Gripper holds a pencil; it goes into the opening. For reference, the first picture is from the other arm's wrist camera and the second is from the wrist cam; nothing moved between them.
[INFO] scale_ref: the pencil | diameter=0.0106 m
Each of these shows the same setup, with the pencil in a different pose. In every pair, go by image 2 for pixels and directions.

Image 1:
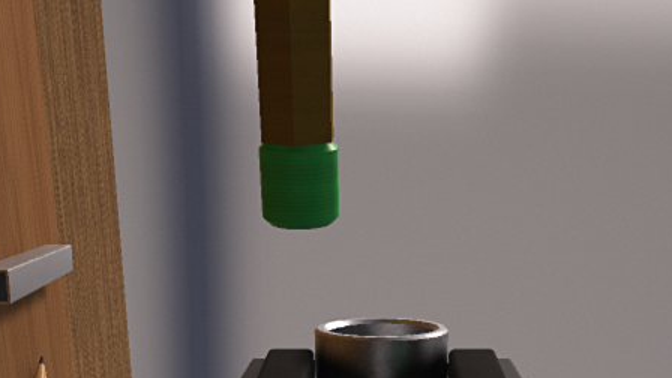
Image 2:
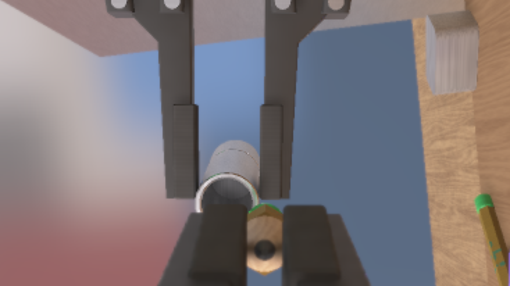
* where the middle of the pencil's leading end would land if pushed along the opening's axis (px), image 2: [265, 211]
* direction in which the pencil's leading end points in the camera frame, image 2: [0.01, -0.08, 1.00]

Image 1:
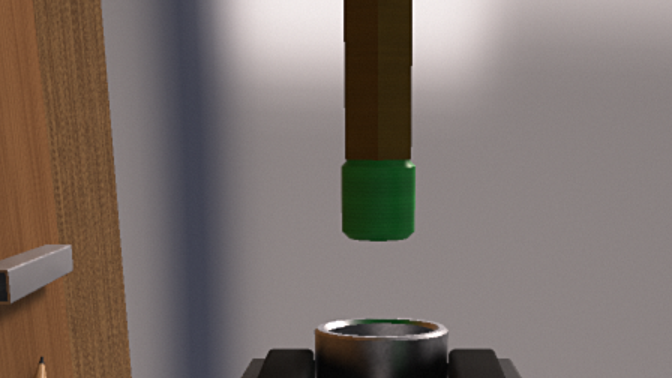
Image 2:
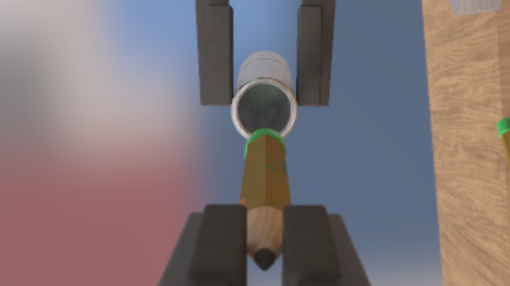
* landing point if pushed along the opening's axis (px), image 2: [265, 138]
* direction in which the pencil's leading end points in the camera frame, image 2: [0.01, -0.28, 0.96]

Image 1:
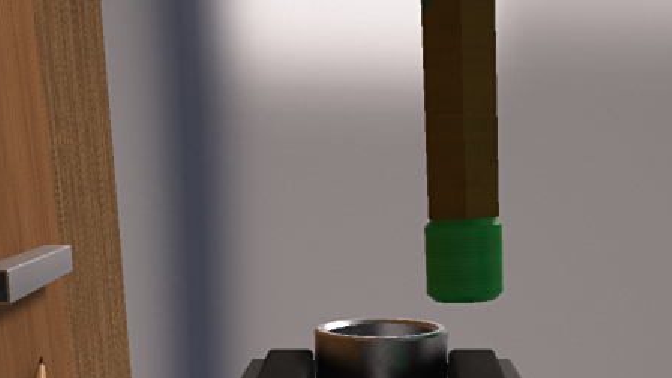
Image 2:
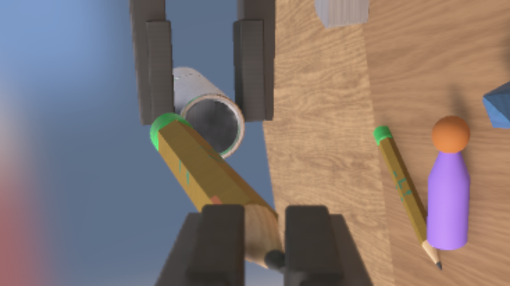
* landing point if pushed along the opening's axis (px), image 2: [168, 129]
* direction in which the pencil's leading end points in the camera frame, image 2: [-0.24, -0.32, 0.92]
